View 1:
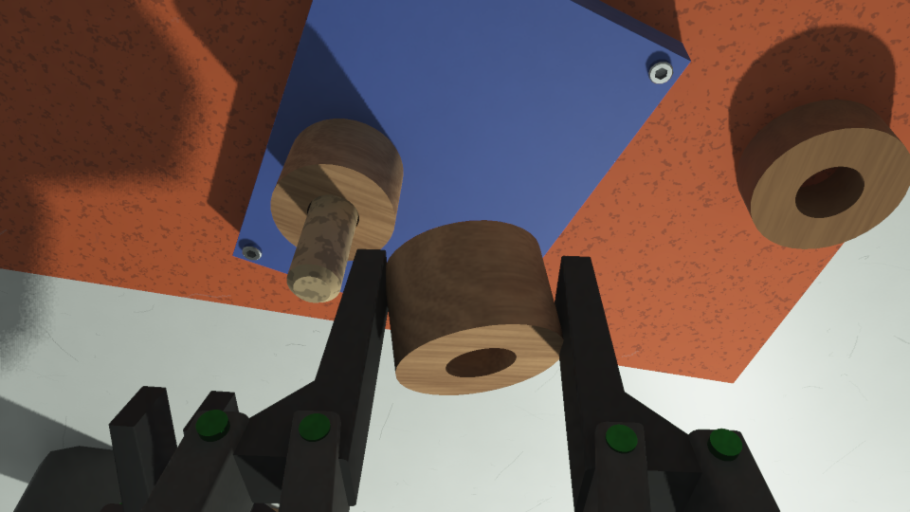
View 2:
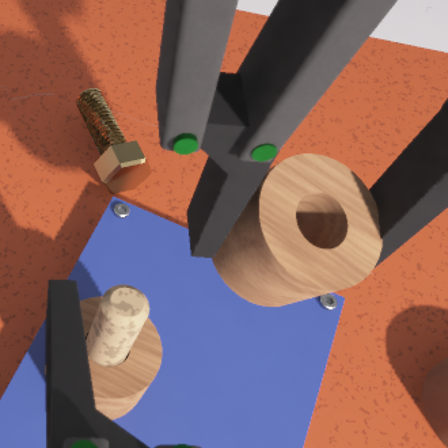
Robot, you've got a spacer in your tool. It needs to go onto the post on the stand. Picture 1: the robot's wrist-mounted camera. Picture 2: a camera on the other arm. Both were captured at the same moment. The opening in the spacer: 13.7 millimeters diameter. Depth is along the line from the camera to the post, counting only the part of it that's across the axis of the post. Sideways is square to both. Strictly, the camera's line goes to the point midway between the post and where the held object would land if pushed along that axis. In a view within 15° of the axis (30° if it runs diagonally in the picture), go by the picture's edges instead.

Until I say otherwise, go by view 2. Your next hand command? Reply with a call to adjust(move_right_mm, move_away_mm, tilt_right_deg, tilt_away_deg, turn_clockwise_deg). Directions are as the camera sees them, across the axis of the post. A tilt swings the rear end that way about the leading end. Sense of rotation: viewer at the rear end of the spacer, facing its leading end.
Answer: adjust(-22.0, -31.6, -18, 8, 0)
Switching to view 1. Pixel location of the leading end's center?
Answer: (462, 264)
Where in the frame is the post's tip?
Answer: (311, 289)
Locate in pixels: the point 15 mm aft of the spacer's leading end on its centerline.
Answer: (474, 330)
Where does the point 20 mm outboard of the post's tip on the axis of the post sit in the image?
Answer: (292, 357)
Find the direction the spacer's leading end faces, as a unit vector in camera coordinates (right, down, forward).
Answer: [-0.16, -0.84, 0.52]
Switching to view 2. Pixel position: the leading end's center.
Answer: (263, 245)
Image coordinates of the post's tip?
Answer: (127, 302)
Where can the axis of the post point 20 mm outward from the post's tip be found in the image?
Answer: (145, 261)
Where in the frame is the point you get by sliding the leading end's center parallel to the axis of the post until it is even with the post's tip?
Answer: (253, 259)
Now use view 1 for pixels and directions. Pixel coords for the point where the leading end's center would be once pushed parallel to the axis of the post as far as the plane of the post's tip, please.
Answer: (463, 242)
